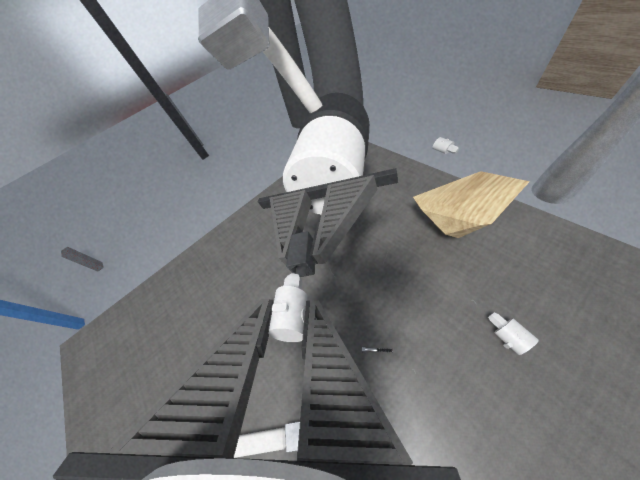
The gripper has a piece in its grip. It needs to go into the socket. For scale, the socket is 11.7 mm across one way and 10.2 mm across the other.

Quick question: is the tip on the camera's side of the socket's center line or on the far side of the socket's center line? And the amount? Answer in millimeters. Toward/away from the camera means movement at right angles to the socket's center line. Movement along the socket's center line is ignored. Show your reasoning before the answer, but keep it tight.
Tip at x=294, y=276, socket at x=300, y=270
Gap along the axis ≈ 0.2 mm
Pushed straight in, it lands at x=294, y=276
Its miss has a component of 6.3 px away from the camera
Scale that way ≈ 0.84 px/mm
Offset = 6.3 / 0.84 = 7.5 mm
Answer: 7.5 mm to the far side
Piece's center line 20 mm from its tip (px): x=290, y=306
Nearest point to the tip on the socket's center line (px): x=300, y=271
